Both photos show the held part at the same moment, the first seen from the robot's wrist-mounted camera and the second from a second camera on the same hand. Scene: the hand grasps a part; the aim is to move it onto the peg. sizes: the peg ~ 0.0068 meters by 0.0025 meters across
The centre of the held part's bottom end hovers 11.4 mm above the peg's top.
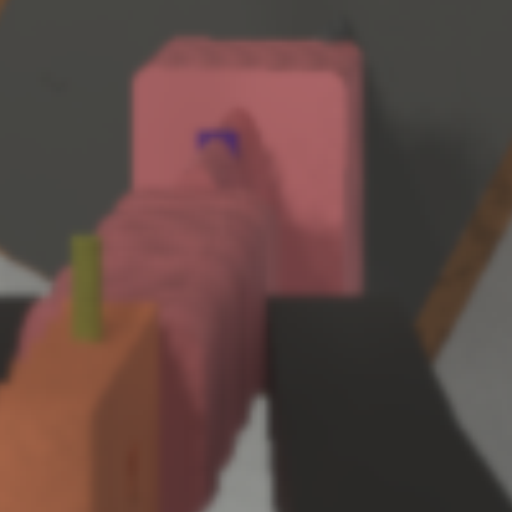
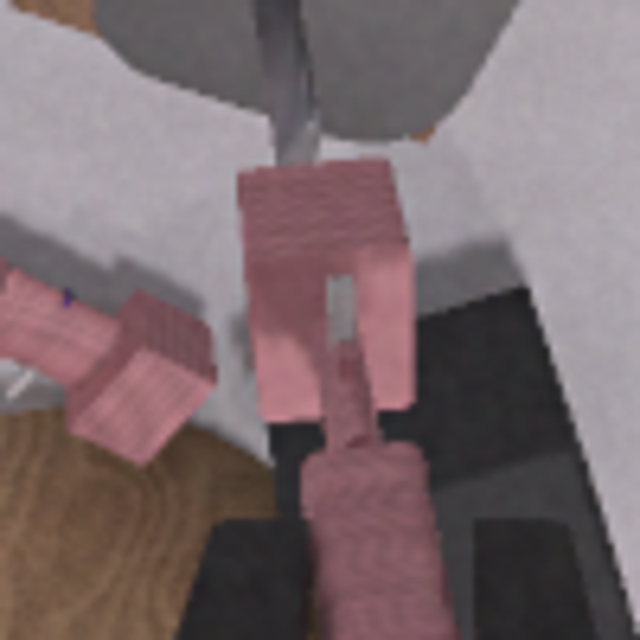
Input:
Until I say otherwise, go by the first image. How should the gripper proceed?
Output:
Roll the part 26.8° clockwise, as seen from its rear end. Then slide it straight on.
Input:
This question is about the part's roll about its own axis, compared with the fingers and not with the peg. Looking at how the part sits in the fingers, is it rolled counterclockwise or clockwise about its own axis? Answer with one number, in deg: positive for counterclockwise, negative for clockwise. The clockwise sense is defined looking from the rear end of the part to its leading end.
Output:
0.1
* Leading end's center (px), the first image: (262, 174)
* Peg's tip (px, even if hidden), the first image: (284, 135)
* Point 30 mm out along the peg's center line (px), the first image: (227, 251)
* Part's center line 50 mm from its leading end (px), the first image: (117, 413)
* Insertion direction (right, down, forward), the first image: [0.15, -0.10, 0.98]
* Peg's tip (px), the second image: (300, 158)
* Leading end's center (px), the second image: (317, 243)
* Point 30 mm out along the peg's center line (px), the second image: (341, 403)
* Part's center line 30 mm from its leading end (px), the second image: (368, 522)
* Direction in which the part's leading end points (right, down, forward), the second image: [-0.16, -0.65, 0.75]
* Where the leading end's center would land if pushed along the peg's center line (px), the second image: (303, 158)
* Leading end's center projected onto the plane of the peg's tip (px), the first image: (281, 134)
